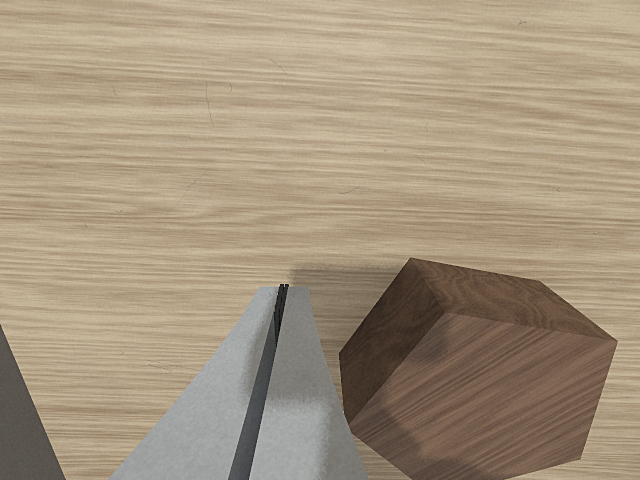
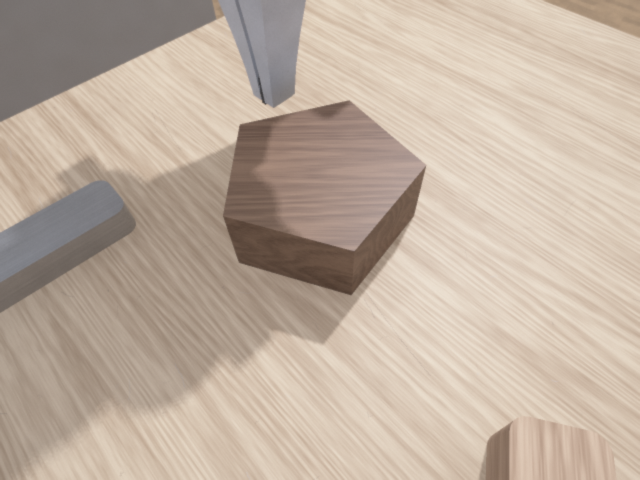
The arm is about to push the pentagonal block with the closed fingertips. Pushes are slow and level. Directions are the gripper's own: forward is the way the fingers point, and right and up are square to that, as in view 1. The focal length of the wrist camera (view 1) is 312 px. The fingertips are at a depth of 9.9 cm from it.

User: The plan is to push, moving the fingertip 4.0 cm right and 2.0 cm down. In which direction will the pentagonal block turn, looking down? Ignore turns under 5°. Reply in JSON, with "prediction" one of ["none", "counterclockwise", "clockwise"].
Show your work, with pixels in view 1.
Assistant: The push goes from (285, 304) to (403, 353).
In view 1, it goes mostly right.
The center of mass is at (460, 374).
The push's line passes through the center of mass.
Pushing right, through the center of mass, slides it with almost no turn.
Answer: {"prediction": "none"}

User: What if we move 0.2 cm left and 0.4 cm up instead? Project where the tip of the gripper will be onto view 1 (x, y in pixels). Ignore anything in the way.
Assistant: (277, 291)
